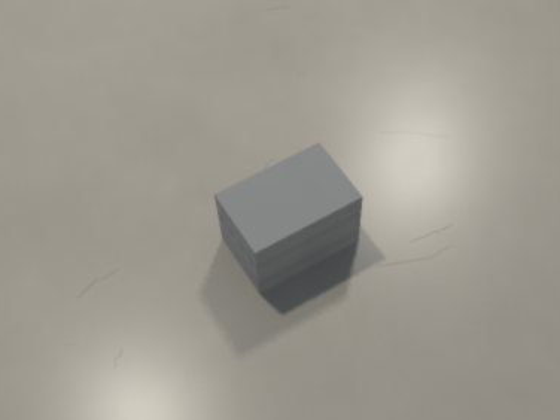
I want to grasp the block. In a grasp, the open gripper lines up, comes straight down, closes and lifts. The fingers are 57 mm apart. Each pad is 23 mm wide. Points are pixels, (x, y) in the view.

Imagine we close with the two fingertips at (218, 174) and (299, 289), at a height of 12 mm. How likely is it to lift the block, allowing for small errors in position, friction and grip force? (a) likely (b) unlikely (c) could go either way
a
